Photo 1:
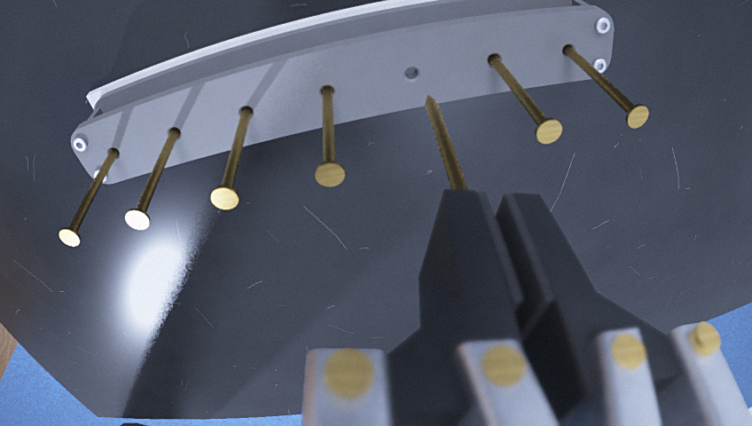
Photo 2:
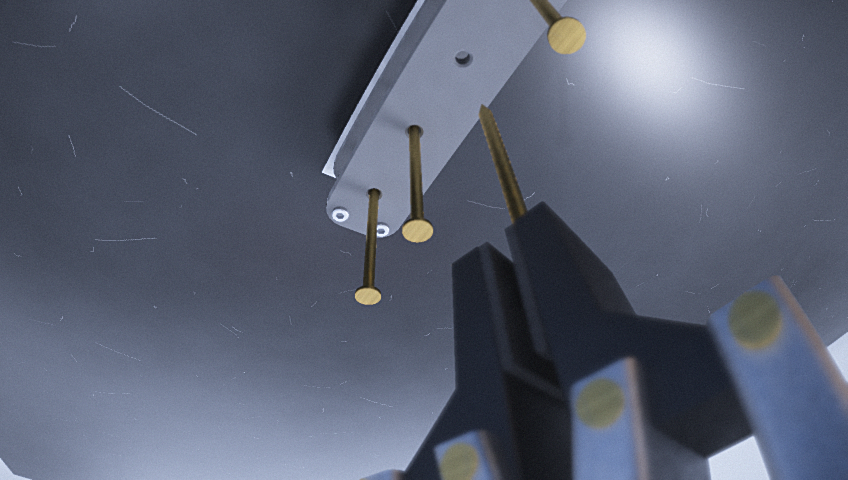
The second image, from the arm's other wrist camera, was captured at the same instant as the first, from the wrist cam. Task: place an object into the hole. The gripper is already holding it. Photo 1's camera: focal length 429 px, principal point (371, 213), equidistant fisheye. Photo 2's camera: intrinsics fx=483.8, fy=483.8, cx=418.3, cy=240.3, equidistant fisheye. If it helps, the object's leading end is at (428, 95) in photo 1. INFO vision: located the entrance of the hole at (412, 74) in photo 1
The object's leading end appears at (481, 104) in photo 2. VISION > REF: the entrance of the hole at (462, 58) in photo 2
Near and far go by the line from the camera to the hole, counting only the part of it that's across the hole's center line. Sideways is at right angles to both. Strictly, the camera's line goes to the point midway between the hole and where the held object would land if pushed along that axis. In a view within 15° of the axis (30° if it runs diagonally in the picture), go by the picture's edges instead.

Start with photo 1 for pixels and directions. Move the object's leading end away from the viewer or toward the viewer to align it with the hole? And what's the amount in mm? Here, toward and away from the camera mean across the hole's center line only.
away, 3.1 mm
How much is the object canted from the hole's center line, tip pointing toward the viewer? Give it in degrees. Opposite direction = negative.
-1.2
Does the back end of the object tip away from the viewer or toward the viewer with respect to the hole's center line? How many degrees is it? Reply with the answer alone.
toward, 1.2 degrees
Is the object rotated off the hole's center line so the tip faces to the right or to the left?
right
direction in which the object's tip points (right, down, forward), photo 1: [-0.06, -0.69, 0.72]
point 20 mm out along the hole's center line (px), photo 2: (471, 93)
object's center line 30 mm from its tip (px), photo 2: (508, 181)
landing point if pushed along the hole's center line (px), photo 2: (471, 67)
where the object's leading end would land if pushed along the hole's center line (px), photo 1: (414, 63)
